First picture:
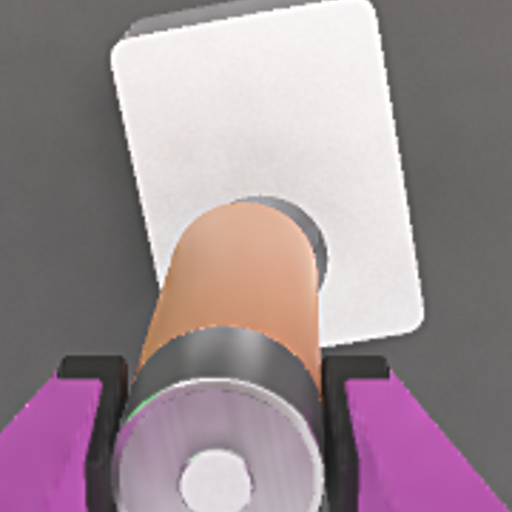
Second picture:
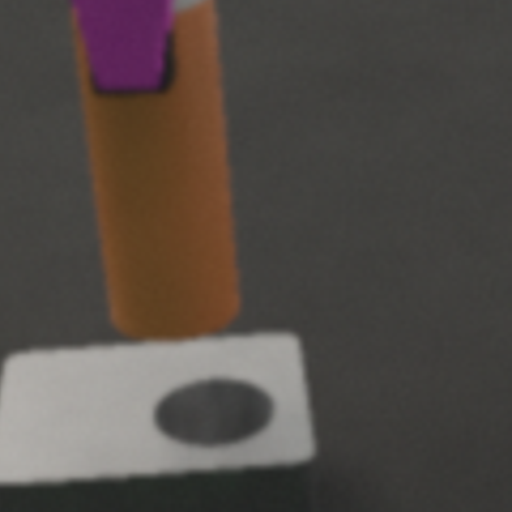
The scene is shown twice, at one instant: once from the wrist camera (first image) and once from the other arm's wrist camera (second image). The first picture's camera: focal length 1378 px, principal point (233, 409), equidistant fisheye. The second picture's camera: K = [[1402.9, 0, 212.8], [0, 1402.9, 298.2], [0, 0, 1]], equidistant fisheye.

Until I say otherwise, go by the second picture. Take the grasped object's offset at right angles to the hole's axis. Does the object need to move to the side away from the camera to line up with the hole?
Yes
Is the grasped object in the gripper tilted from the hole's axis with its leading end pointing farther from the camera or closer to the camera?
Farther
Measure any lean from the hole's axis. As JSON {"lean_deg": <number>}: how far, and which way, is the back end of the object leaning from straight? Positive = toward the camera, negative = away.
{"lean_deg": 2}
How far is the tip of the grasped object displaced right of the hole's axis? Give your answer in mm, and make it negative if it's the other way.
-4.9
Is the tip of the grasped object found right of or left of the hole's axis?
Left
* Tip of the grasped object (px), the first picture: (243, 272)
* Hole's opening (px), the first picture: (260, 260)
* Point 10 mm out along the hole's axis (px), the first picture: (261, 278)
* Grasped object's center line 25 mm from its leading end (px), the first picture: (236, 328)
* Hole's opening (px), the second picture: (214, 411)
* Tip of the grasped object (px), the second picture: (175, 310)
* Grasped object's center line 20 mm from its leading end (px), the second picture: (163, 202)
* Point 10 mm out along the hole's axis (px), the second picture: (209, 362)
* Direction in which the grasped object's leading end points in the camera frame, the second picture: [0.08, 0.86, 0.51]
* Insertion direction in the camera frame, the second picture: [0.07, 0.87, 0.49]
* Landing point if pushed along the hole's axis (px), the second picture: (186, 418)
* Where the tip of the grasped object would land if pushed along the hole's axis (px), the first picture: (244, 233)
